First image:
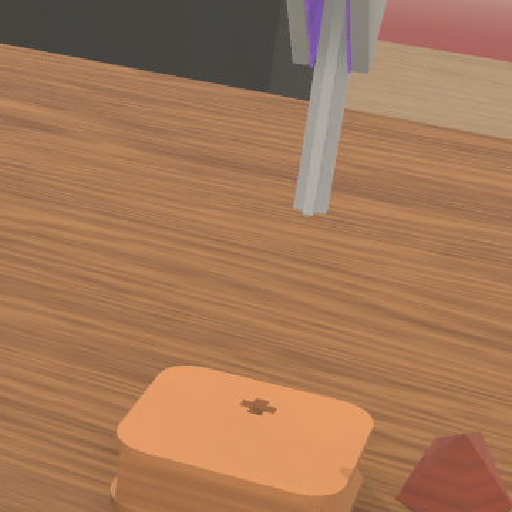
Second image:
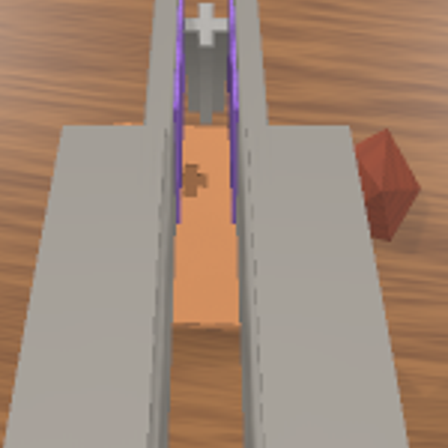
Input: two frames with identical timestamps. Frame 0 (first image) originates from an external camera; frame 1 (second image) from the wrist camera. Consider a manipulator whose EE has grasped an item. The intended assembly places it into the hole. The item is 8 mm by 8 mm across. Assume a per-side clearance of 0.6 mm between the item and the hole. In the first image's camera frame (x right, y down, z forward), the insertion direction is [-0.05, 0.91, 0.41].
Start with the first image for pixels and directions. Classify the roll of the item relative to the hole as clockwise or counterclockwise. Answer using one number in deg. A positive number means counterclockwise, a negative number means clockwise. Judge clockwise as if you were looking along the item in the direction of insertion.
+3
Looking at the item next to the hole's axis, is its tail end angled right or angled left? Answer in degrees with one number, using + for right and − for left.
0
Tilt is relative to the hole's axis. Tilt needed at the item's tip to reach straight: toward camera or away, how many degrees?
Toward, 2°
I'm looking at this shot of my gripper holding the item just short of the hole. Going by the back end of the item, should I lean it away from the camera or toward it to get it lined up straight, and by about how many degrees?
Away from the camera, 2°
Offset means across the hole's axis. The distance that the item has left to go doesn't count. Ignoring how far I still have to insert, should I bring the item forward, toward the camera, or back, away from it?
I should bring it forward.
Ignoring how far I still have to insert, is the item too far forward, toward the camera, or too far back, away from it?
It's too far back.
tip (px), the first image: (310, 210)
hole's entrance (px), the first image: (258, 406)
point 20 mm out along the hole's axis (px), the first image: (269, 337)
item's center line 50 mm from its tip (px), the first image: (341, 11)
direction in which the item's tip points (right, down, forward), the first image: [-0.03, 0.90, 0.43]
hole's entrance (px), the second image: (190, 180)
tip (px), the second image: (206, 106)
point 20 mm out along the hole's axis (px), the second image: (189, 163)
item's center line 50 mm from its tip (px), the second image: (206, 36)
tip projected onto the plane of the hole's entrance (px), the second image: (206, 162)
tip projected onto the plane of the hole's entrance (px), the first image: (278, 402)
